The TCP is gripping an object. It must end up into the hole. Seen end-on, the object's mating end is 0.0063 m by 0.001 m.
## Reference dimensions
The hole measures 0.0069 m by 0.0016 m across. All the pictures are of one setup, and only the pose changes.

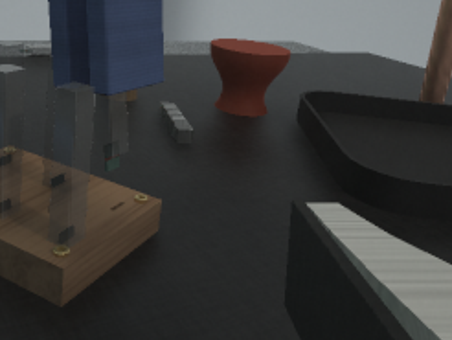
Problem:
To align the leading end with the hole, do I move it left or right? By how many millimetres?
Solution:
2.7 mm right
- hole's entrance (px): (117, 206)
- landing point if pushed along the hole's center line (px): (108, 210)

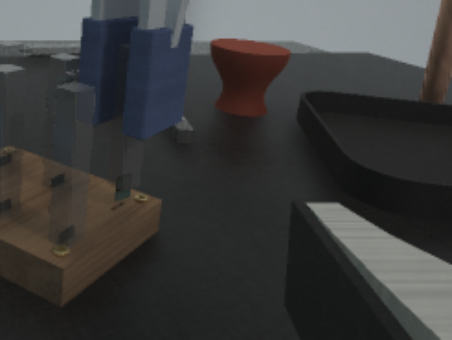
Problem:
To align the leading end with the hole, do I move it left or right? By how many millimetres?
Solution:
1.5 mm left
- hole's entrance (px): (117, 206)
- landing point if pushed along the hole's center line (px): (121, 206)

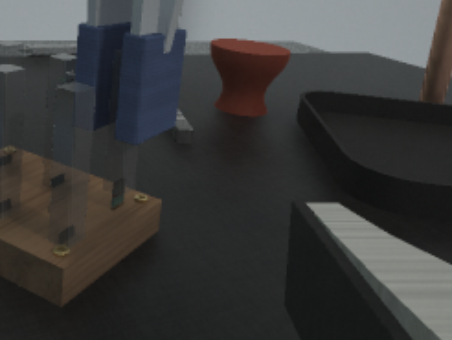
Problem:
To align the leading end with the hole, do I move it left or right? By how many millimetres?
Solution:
0.0 mm
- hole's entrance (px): (117, 206)
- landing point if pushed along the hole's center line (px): (117, 206)

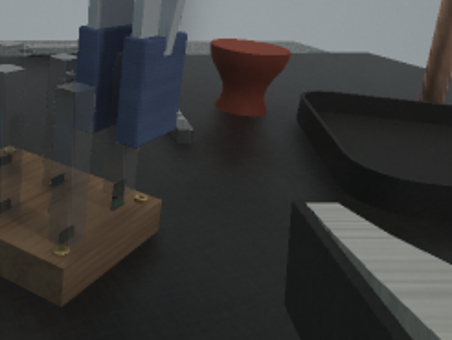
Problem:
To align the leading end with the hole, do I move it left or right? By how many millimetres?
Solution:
0.0 mm
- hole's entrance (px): (117, 206)
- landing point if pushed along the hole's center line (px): (117, 206)

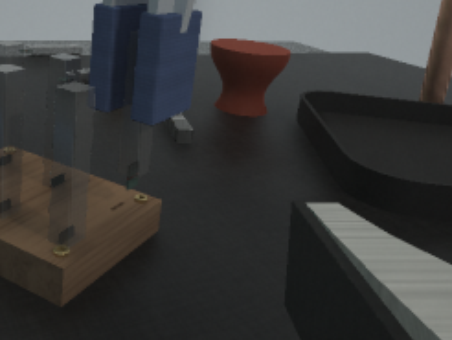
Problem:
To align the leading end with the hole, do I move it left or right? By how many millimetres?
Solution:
4.3 mm left
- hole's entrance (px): (117, 206)
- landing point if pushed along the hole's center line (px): (129, 206)

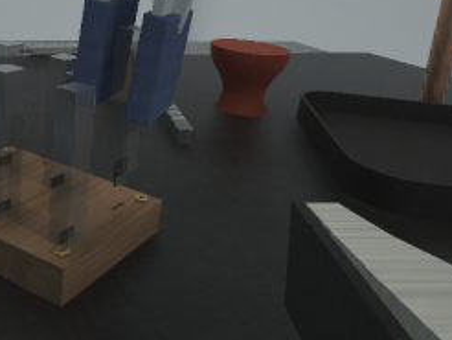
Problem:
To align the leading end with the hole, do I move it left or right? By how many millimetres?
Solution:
0.0 mm
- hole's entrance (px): (117, 206)
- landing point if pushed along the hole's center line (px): (117, 206)

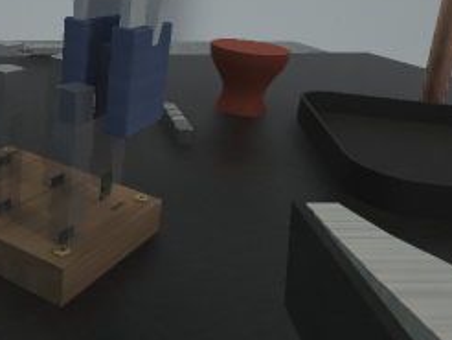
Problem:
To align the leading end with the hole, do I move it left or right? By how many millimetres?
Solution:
4.4 mm right
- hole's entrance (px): (117, 206)
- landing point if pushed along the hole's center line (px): (104, 204)

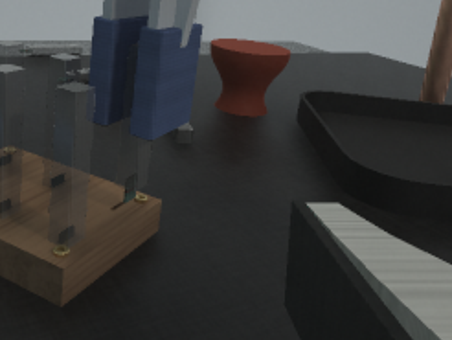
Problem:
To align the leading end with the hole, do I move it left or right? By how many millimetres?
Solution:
4.0 mm left
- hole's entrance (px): (117, 206)
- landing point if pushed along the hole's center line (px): (128, 209)
